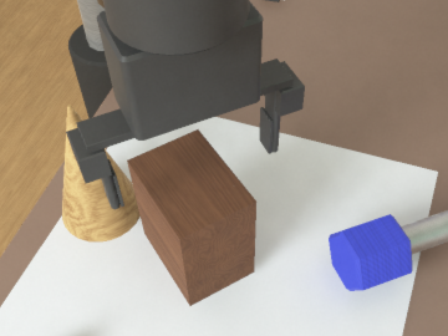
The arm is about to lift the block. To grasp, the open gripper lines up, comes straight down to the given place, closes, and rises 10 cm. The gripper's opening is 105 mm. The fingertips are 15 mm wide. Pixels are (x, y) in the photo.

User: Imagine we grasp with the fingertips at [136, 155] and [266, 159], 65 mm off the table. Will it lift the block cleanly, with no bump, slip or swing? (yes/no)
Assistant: no
